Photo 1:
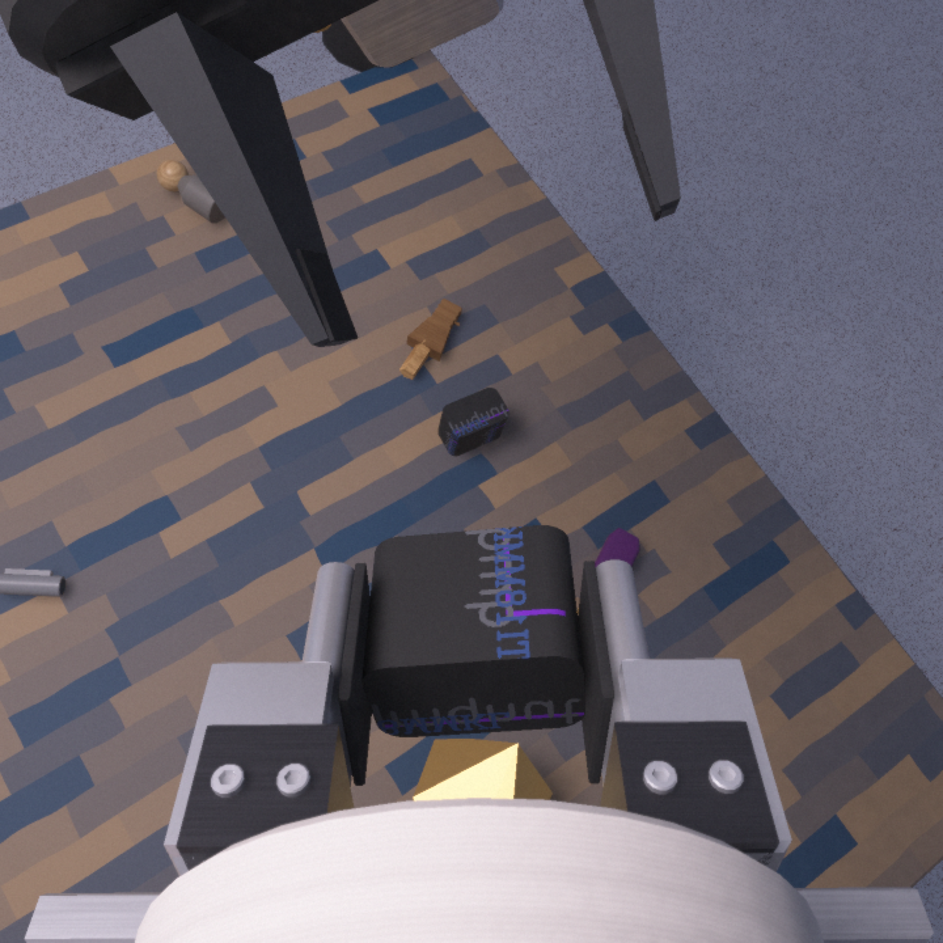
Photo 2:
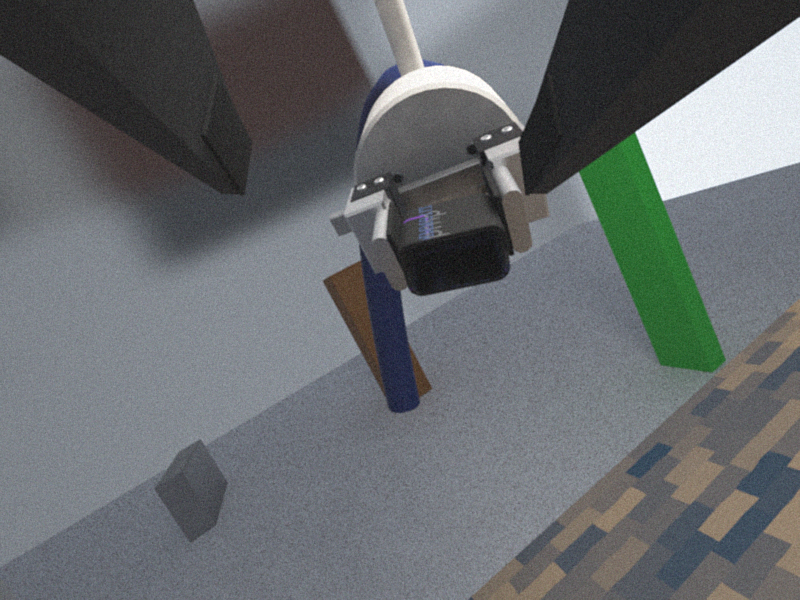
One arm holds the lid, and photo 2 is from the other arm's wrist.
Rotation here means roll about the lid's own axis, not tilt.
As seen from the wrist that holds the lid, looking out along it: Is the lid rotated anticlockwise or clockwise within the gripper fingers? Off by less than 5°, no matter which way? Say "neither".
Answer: anticlockwise
